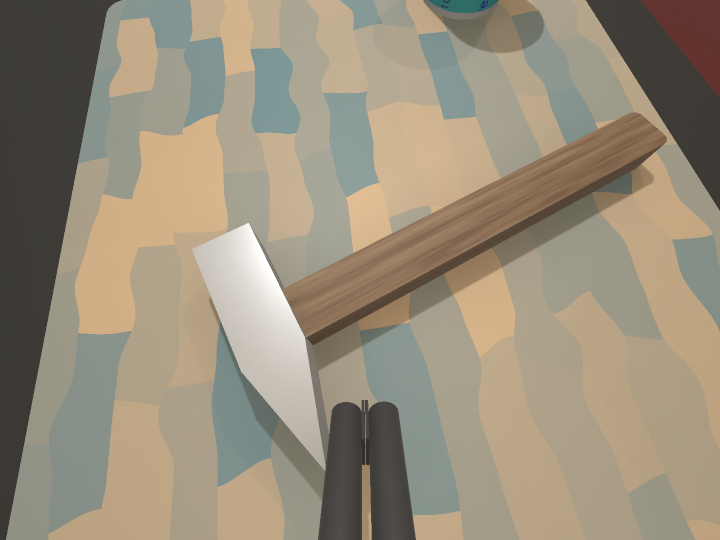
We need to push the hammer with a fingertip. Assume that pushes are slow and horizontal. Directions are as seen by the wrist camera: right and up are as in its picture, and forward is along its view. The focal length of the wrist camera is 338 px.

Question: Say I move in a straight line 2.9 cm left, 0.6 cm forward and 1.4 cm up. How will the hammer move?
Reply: It slides, and turns clockwise by about 20° (seen from above).

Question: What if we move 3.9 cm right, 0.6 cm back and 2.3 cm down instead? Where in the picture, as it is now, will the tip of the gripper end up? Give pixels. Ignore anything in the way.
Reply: [459, 472]

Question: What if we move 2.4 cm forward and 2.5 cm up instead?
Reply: [364, 342]

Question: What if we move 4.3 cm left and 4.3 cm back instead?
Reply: [228, 471]

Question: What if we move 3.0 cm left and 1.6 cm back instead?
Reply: [289, 429]
